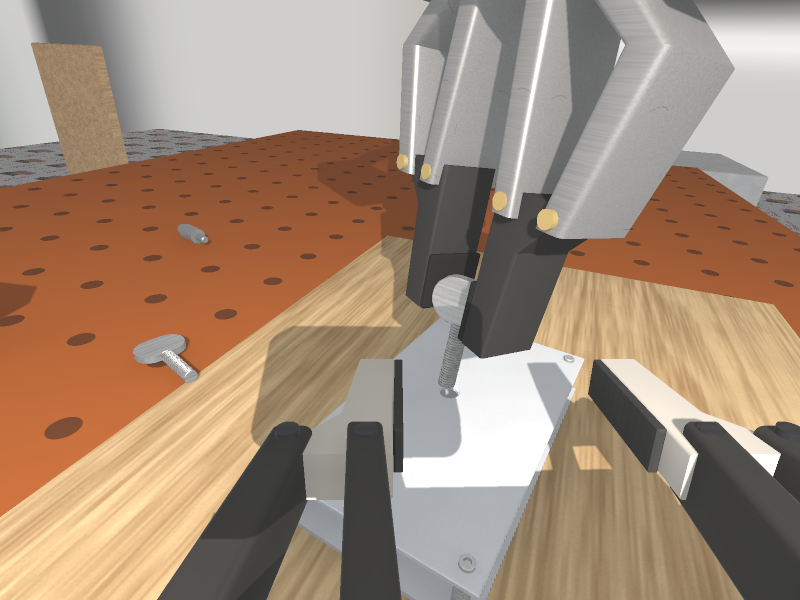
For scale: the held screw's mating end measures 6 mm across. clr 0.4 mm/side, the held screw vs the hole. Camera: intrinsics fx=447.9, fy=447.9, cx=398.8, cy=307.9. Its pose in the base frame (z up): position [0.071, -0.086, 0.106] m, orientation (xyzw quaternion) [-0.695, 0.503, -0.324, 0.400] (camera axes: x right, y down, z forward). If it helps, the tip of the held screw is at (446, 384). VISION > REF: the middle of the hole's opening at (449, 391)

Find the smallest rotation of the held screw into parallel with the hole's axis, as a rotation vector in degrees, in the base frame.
[-5, -4, 0]
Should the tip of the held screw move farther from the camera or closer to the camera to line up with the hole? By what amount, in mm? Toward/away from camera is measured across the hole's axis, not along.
11.9 mm farther
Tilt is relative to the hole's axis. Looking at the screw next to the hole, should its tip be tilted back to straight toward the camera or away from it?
Its tip should be tilted back away from the camera.
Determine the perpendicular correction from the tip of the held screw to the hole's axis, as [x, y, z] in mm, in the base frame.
[12.0, 0.1, 0.0]
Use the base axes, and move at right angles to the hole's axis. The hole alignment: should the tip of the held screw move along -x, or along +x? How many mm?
12.0 mm +x
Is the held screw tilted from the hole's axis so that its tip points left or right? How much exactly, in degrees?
6° left
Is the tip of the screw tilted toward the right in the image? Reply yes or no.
no
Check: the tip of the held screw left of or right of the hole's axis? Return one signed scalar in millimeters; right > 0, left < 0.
-1.4
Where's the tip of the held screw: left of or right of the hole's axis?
Left
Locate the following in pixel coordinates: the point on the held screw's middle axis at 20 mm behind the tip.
(458, 333)
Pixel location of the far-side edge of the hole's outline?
(449, 385)
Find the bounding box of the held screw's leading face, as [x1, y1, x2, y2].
[437, 379, 454, 389]
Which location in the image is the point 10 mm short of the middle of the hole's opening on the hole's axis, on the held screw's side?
(451, 369)
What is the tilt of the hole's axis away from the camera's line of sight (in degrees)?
52
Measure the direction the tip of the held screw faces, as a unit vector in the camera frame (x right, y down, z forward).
[-0.15, 0.89, 0.42]
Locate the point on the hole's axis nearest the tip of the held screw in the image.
(452, 365)
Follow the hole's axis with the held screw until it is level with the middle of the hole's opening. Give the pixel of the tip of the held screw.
(442, 411)
